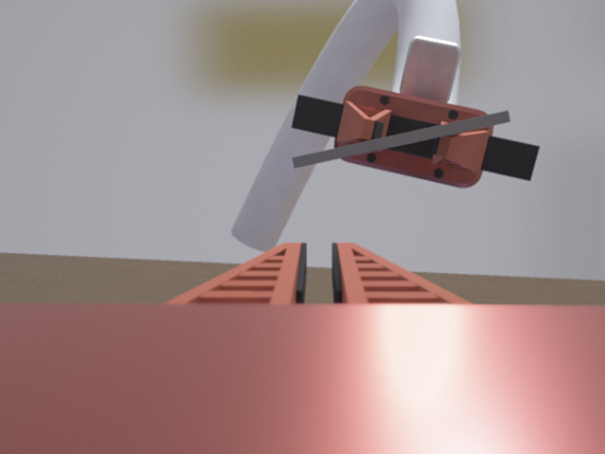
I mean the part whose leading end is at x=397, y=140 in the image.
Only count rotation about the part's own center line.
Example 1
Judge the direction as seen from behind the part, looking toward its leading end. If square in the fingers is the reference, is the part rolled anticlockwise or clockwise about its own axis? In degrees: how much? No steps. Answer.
25 degrees clockwise
